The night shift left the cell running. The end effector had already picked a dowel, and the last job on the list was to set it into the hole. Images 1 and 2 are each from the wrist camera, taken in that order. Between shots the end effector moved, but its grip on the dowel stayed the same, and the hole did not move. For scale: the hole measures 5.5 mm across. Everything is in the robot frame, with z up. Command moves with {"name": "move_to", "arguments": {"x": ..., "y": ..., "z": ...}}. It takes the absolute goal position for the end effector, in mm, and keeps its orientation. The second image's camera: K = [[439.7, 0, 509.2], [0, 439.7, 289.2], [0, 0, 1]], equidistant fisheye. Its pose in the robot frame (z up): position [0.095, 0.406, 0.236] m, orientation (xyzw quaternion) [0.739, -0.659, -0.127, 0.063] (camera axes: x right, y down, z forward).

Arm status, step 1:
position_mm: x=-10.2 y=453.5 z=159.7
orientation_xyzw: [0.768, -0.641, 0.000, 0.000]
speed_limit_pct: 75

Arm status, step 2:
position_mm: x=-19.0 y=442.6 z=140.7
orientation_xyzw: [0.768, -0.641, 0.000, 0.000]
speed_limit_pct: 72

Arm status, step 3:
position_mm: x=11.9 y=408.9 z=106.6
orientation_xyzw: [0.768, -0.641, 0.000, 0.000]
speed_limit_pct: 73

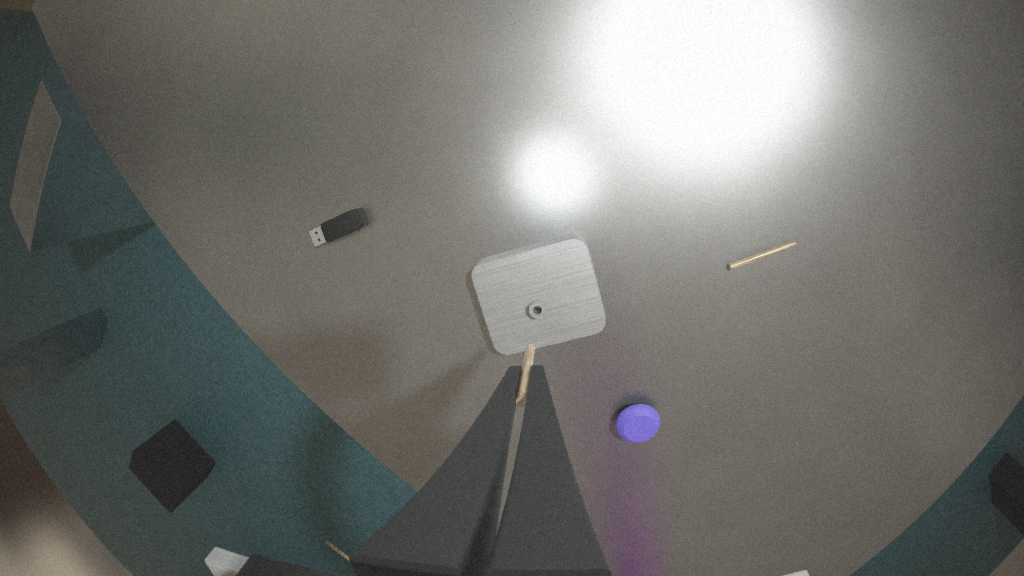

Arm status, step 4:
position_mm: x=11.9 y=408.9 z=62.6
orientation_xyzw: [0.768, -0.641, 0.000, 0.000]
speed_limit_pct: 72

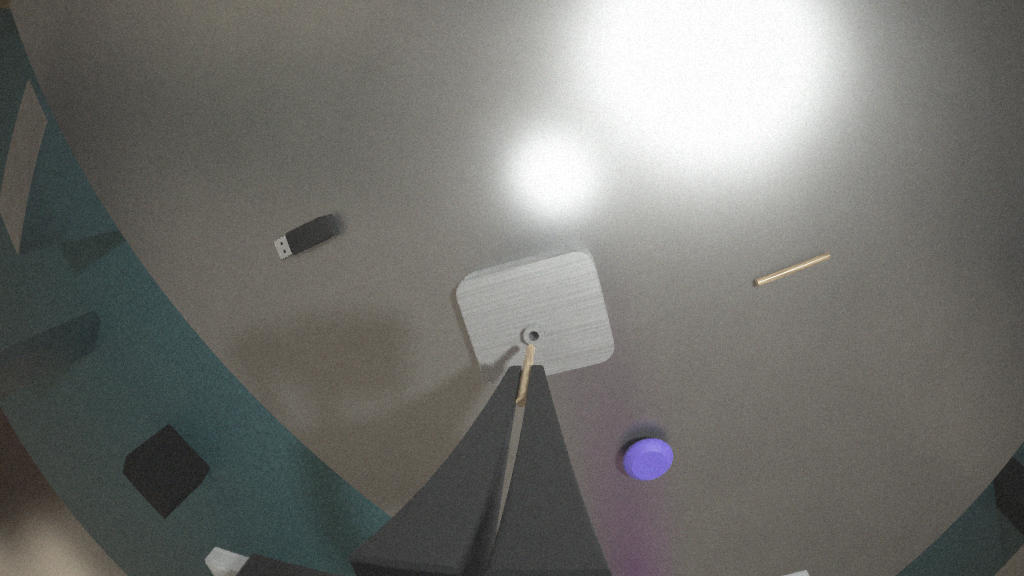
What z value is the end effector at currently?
62.6
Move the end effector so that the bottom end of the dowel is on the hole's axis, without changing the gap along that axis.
{"name": "move_to", "arguments": {"x": 12.5, "y": 408.2, "z": 62.6}}
